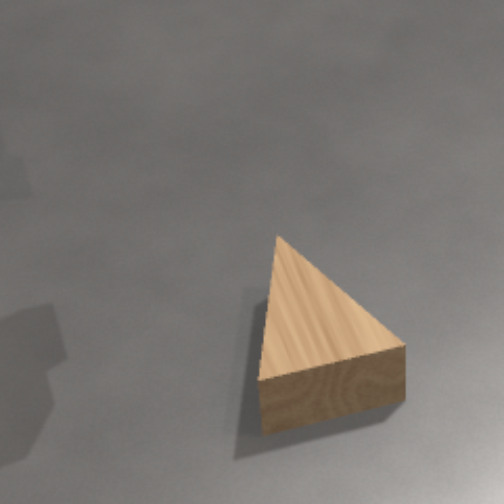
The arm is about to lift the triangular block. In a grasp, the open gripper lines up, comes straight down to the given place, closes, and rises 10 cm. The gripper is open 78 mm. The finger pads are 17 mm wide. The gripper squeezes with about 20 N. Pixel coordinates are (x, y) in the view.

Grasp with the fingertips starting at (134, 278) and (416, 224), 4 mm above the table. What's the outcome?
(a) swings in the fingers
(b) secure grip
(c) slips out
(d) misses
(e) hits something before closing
d
